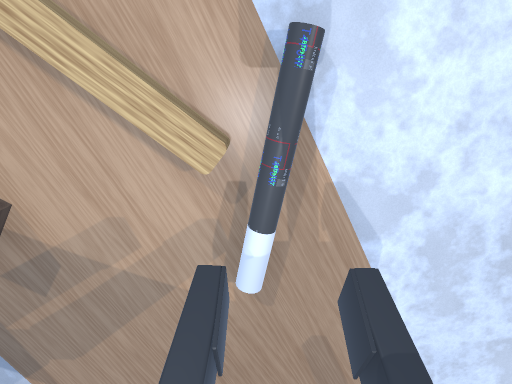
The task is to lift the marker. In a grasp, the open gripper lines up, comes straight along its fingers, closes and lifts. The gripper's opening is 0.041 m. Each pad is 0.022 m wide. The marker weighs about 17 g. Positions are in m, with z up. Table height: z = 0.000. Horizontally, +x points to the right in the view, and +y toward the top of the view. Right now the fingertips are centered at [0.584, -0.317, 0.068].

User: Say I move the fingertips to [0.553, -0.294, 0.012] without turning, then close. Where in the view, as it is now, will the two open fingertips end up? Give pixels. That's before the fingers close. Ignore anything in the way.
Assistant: [178, 174] and [258, 175]

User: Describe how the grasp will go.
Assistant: A finger hits the marker on the way in.

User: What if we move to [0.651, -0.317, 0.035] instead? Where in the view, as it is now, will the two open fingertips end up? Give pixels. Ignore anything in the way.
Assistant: [381, 238] and [471, 240]

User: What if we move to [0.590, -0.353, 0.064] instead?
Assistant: [248, 349] and [348, 351]

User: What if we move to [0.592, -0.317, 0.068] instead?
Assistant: [252, 283] and [367, 285]

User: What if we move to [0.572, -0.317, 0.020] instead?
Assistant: [214, 222] and [294, 223]
